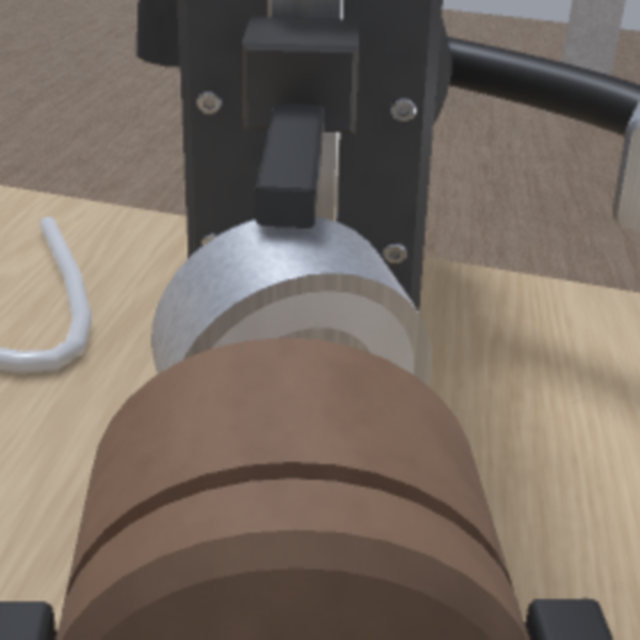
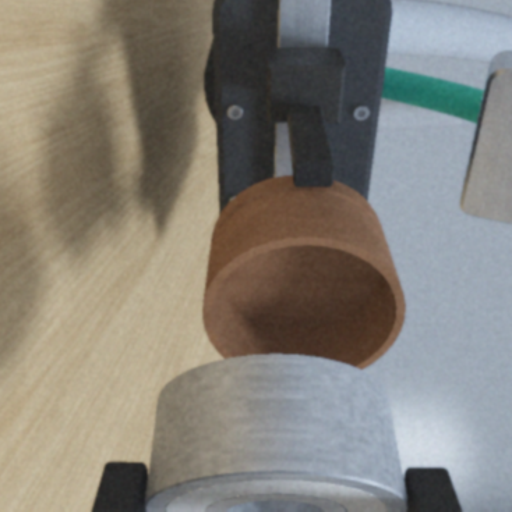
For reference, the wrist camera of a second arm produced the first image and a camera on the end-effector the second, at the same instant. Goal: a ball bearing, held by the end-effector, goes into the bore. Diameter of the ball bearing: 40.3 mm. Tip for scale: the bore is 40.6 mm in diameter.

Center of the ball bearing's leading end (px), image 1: (304, 390)
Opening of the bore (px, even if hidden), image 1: (282, 494)
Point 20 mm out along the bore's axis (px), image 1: (277, 377)
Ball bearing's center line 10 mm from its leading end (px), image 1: (285, 347)
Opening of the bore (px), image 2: (303, 318)
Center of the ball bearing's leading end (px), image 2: (272, 408)
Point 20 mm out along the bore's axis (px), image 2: (310, 395)
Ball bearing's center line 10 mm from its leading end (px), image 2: (274, 470)
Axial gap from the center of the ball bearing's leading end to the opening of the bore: 2.58 cm
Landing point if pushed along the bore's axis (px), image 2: (270, 303)
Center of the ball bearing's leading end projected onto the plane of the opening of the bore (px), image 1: (317, 540)
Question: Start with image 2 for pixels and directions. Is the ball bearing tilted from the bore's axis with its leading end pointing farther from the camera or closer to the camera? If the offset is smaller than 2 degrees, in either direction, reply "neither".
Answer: Closer
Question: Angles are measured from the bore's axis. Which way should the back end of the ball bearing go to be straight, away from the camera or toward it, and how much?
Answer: Toward the camera, 14 degrees.
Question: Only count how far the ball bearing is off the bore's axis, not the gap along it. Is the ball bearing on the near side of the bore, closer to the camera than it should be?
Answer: Yes
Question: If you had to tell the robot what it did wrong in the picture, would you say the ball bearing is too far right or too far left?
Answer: I'd say it's too far left.
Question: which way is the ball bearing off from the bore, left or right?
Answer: left
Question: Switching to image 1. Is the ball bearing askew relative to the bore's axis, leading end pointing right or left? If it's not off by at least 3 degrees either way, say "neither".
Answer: Right
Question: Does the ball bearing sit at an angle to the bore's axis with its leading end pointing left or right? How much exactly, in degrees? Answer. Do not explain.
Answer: 14 degrees right
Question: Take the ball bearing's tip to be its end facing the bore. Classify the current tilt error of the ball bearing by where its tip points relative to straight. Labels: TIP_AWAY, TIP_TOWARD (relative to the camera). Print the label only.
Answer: TIP_AWAY
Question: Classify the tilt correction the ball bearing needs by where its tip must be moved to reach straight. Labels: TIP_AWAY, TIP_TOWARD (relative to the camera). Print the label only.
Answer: TIP_TOWARD
